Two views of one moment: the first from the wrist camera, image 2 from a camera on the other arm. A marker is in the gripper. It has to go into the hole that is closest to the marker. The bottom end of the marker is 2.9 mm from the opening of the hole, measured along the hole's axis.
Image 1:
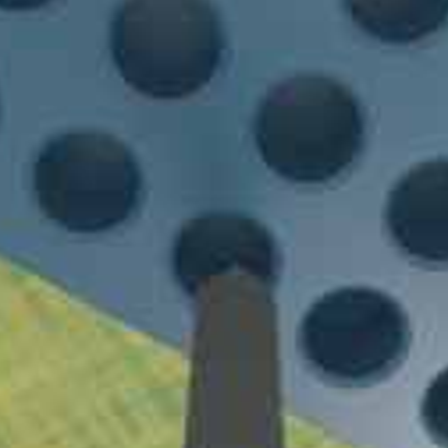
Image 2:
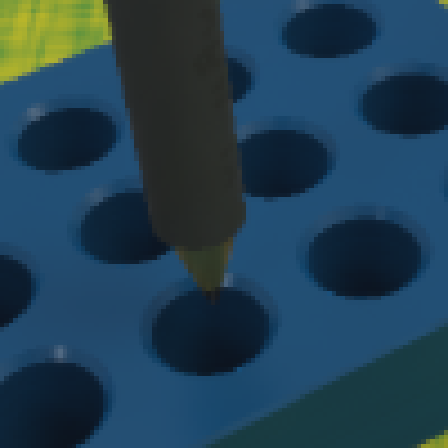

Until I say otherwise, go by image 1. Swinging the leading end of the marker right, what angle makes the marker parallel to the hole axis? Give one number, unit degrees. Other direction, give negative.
0
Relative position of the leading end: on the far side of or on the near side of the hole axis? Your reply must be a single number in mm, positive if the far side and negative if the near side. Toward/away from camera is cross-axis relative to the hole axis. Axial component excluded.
-0.2
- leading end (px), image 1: (235, 270)
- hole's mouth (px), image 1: (223, 264)
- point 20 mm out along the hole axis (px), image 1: (222, 308)
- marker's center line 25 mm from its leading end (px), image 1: (235, 326)
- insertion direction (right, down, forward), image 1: [0.00, -0.49, 0.87]
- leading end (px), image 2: (213, 300)
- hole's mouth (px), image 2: (209, 322)
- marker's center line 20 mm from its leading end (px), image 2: (196, 203)
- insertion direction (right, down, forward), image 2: [0.08, 0.65, 0.76]
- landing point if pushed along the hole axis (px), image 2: (215, 312)
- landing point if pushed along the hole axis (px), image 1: (235, 264)
